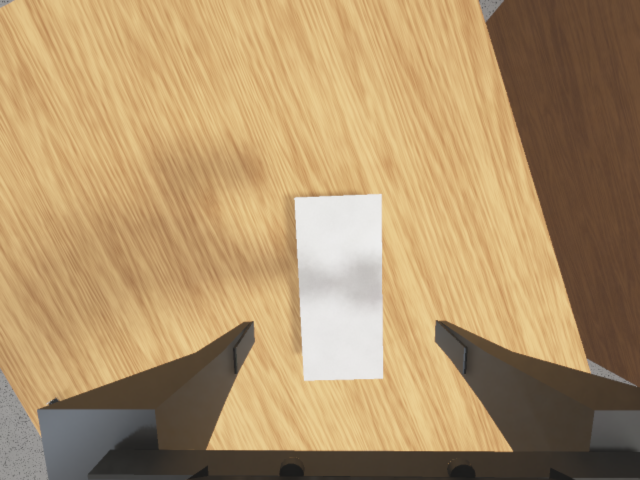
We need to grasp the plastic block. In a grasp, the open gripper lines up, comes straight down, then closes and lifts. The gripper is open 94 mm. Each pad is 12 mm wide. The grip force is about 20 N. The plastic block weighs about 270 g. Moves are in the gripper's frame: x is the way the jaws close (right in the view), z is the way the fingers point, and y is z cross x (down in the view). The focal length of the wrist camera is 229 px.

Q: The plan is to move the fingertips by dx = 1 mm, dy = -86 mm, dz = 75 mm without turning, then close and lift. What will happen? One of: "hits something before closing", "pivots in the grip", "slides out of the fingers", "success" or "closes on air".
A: closes on air
